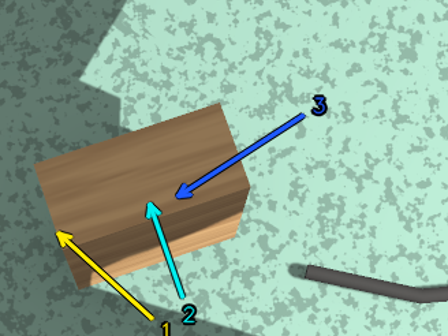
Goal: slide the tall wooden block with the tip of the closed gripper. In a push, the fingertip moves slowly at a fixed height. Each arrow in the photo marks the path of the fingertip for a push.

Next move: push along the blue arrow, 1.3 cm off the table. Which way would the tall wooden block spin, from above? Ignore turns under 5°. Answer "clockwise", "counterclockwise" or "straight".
straight
